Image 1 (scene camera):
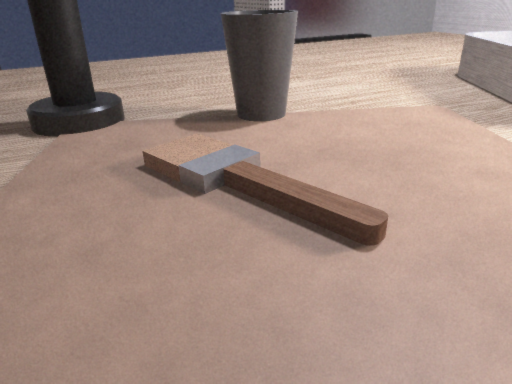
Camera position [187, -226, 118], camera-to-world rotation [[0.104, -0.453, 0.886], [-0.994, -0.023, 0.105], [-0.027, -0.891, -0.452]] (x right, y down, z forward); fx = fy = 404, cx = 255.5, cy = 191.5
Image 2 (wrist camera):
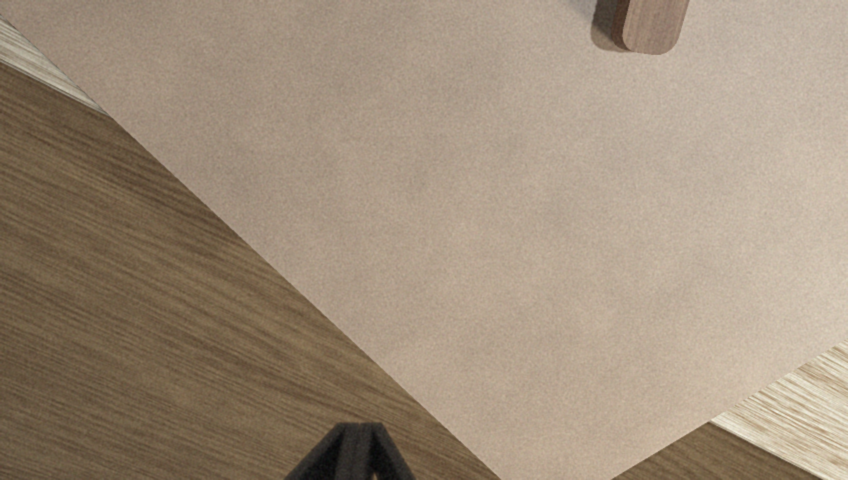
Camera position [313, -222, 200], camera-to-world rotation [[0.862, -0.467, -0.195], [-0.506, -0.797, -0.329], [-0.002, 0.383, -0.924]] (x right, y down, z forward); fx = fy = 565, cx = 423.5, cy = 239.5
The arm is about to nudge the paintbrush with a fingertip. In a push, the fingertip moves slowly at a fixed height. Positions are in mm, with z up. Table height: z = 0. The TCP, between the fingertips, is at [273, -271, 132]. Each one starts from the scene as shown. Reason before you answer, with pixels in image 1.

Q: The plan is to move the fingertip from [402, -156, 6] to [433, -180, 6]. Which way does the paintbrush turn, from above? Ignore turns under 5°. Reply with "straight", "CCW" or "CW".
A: Center of mass: [232, 172]
Path: [182, 193] to [229, 173]
The line of the push goes through the center of mass.
That leaves almost no lever to turn it.
Answer: straight

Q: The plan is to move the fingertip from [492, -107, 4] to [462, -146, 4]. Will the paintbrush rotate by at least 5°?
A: Center of mass: [232, 172]
Path: [154, 144] to [191, 158]
The line of the push goes through the center of mass.
That leaves almost no lever to turn it.
Answer: No.
